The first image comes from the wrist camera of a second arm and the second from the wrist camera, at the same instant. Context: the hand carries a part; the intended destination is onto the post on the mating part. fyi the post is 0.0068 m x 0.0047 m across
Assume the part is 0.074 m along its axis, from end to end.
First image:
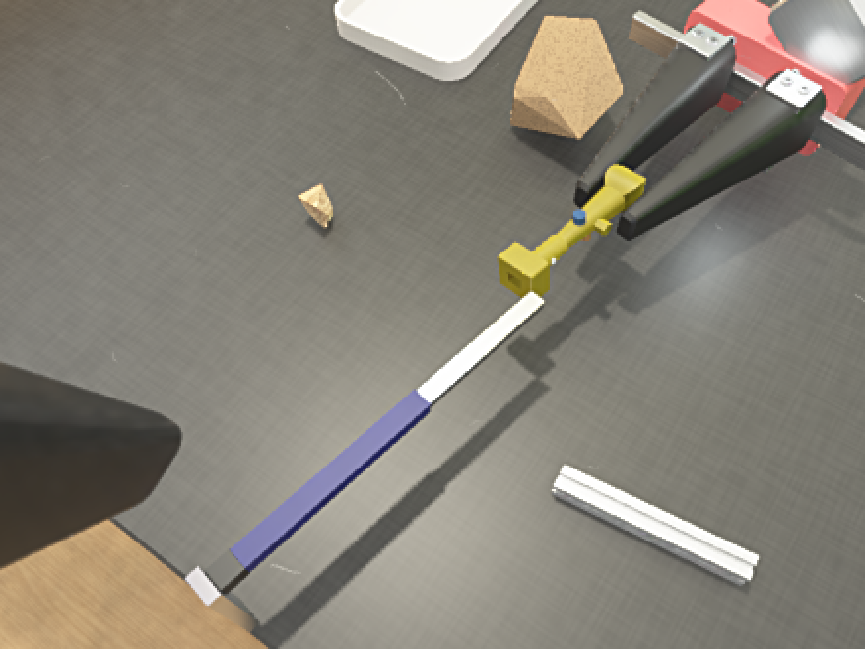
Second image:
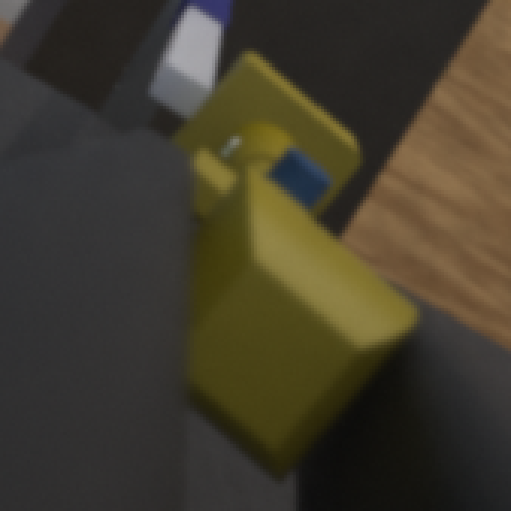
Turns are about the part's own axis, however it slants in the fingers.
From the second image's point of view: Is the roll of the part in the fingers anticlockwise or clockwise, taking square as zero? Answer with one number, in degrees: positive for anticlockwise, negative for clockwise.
-8
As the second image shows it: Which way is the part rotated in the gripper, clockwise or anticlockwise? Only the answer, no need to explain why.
clockwise
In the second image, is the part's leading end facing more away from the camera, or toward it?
away
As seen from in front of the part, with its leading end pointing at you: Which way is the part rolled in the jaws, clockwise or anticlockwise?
anticlockwise
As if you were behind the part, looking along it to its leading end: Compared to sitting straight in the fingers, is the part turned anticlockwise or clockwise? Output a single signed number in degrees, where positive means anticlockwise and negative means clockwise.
-8
